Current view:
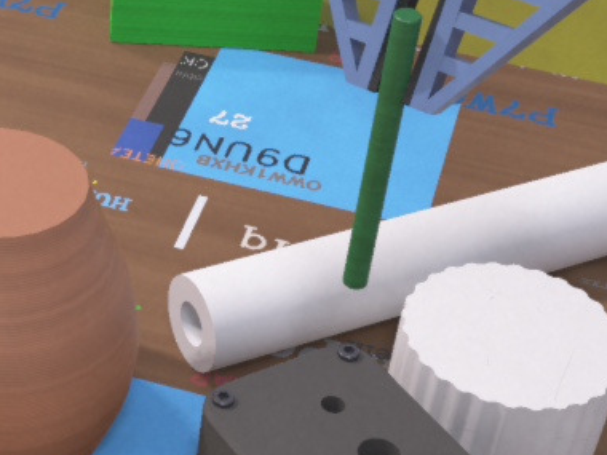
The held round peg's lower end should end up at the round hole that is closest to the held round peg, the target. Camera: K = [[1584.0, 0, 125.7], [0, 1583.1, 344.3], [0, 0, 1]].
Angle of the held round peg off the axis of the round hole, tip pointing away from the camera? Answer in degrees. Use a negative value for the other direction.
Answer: 0.0
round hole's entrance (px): [333, 404]
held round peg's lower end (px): [354, 282]
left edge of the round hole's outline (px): [320, 402]
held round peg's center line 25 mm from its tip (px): [374, 182]
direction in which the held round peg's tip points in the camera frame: [-0.06, 0.75, 0.66]
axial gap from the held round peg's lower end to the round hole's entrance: 34.4 mm
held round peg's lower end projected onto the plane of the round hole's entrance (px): [330, 404]
